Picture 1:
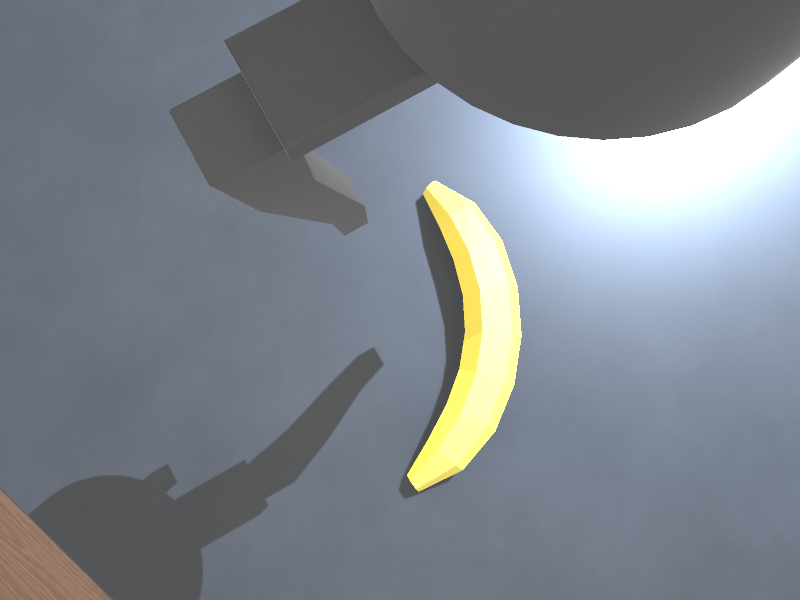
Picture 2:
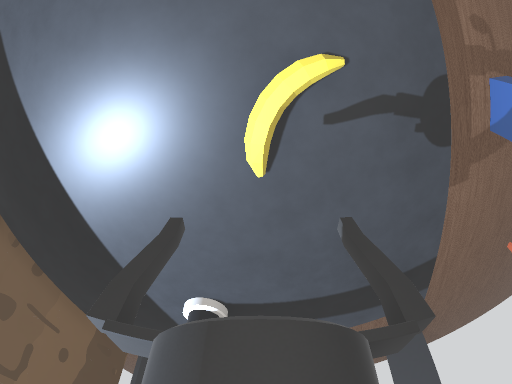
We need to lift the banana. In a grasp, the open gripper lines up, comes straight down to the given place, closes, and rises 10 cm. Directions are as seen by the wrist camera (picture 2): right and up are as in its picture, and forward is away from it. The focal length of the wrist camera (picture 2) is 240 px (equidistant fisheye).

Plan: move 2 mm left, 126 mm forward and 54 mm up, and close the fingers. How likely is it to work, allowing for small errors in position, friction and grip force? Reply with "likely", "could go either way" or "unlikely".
likely

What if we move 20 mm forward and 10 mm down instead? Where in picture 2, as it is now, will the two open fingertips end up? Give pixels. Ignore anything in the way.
(192, 233) and (329, 233)

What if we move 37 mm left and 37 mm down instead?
(137, 272) and (280, 280)

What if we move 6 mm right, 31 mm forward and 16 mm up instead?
(203, 197) and (333, 197)

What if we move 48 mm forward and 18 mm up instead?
(200, 194) and (319, 194)

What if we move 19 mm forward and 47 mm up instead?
(191, 155) and (329, 154)

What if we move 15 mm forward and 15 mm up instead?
(189, 200) and (331, 200)

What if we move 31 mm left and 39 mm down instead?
(146, 276) and (290, 283)

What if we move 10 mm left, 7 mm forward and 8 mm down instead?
(173, 233) and (320, 234)
